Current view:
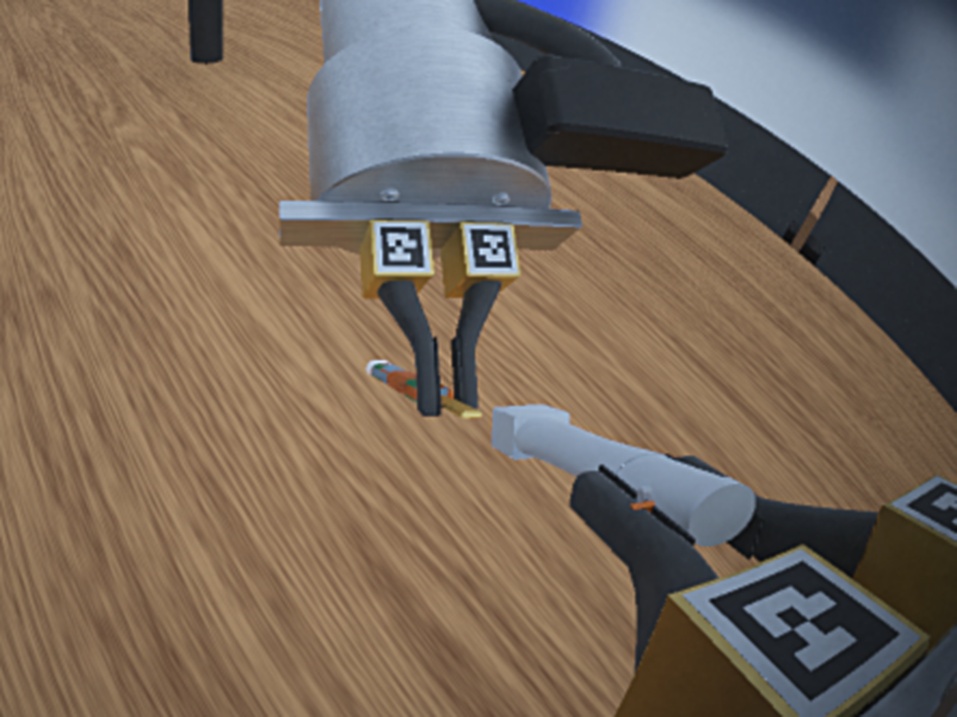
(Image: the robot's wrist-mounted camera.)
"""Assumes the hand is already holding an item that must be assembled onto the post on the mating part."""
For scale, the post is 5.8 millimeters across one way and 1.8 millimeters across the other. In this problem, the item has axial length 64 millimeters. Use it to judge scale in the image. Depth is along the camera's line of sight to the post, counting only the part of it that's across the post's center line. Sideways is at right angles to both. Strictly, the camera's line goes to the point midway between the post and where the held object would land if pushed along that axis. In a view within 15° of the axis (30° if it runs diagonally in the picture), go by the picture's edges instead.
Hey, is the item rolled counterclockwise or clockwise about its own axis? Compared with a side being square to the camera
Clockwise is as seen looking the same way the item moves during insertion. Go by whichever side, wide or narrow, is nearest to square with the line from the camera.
Counterclockwise
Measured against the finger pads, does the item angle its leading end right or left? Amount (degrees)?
0.0 deg
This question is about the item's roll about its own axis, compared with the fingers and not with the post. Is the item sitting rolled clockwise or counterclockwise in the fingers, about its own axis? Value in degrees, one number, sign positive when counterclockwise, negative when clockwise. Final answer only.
0.0
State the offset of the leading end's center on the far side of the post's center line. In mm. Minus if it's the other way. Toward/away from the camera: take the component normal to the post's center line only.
3.1
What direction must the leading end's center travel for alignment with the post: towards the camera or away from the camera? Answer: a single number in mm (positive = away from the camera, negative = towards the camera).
-3.1
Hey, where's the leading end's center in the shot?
(517, 425)
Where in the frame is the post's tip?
(472, 415)
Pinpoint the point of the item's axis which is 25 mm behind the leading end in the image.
(573, 450)
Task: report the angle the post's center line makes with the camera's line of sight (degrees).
22.9 deg
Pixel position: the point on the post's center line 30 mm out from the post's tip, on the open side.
(522, 440)
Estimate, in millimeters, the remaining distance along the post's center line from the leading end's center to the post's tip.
19.2 mm
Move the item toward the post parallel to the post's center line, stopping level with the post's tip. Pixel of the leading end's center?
(486, 411)
